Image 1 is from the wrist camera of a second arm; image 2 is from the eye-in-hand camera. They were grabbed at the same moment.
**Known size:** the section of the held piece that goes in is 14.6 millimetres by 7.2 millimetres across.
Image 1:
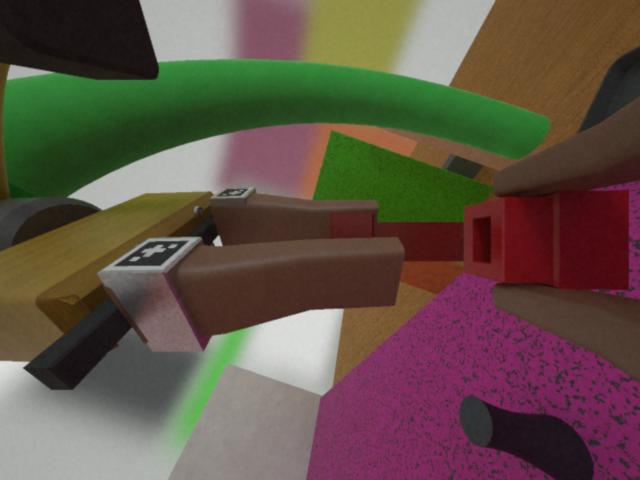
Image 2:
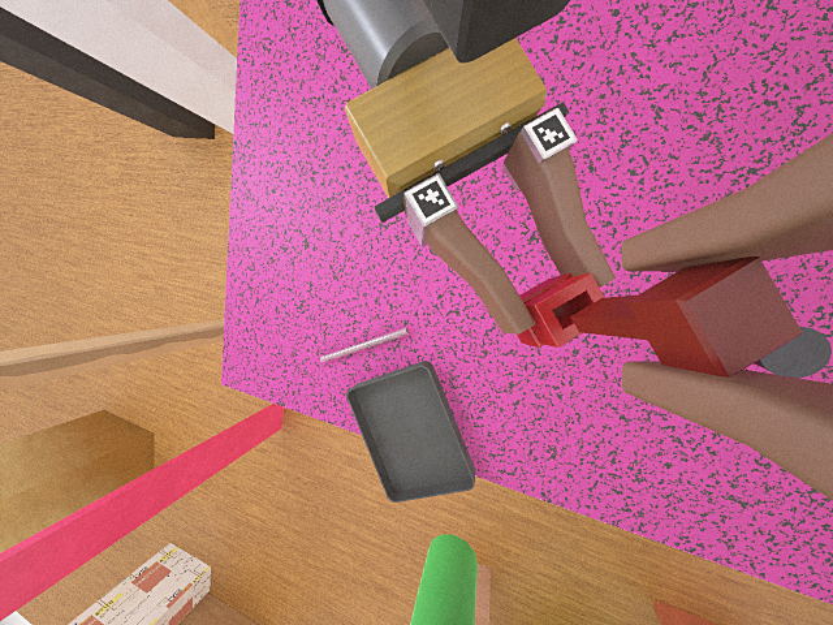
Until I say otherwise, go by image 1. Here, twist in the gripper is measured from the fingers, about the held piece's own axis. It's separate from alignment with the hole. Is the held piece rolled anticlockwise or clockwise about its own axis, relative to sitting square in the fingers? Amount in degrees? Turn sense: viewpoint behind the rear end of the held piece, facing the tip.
Anticlockwise, 31°
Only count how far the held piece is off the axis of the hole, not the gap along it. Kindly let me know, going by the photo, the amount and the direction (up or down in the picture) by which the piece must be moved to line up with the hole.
Up, 0.7 mm
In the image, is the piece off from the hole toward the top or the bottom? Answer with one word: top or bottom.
bottom
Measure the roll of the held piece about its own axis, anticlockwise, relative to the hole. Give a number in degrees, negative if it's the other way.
1
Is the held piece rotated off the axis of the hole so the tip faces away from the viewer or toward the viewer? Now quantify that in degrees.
0°
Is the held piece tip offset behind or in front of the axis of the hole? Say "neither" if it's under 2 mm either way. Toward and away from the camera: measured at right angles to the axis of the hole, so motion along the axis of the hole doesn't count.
Behind
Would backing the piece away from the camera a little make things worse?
Yes
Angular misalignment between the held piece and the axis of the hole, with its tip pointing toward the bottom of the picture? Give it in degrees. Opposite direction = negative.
0
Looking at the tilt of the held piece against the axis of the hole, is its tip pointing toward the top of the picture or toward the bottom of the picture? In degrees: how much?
0°
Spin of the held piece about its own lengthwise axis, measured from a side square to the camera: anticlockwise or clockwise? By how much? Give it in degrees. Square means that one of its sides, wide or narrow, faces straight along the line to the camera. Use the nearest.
Anticlockwise, 1°
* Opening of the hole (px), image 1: (480,240)
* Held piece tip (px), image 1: (457,241)
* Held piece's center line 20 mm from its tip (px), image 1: (404,241)
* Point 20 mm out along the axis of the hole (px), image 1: (425,240)
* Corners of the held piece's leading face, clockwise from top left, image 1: (452,223), (463,222), (463,261), (452,260)
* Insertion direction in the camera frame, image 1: [1.00, 0.00, -0.05]
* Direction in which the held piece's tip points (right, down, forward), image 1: [1.00, 0.00, -0.05]
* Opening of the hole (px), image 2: (575,310)
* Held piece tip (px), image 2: (590,315)
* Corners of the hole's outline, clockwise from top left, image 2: (552,310), (586,290), (597,309), (563,329)
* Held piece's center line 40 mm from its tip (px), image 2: (698,316)
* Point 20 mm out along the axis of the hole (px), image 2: (610,309)
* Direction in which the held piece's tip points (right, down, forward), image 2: [-0.02, 0.00, 1.00]
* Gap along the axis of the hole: 6.8 mm
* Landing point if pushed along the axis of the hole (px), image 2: (579,314)
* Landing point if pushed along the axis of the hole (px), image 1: (475,241)
